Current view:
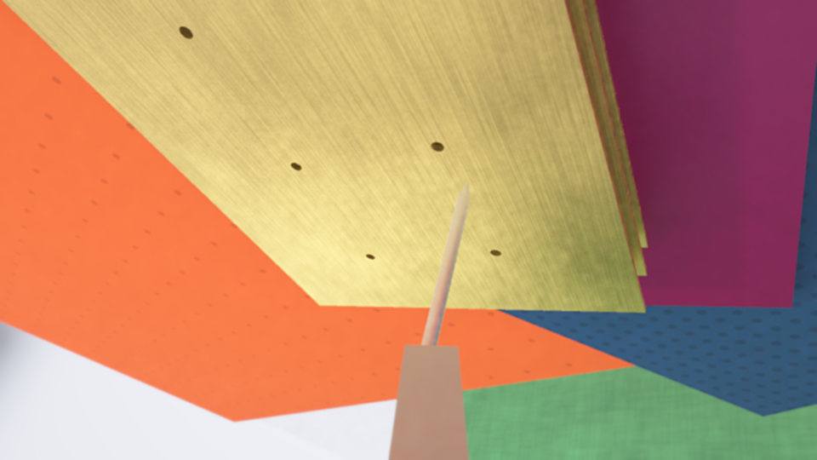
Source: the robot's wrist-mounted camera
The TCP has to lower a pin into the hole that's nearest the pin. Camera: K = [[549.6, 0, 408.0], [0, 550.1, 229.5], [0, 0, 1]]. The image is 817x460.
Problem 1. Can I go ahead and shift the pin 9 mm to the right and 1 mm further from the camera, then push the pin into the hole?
No. That move goes the wrong way. Move the pin 9 mm to the left and 1 mm further from the camera. Then push it straight in.
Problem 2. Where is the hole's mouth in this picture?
[437, 146]
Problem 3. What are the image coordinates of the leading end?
[467, 182]
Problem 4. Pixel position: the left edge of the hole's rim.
[431, 144]
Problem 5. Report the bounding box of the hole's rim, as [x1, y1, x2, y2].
[431, 141, 444, 151]
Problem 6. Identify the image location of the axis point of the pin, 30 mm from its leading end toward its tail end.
[441, 293]
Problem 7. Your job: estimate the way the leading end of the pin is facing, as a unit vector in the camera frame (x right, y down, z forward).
[0.24, -0.82, 0.53]
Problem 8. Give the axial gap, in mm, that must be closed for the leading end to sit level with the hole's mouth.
9 mm
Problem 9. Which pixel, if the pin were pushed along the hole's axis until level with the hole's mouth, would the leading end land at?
[475, 154]
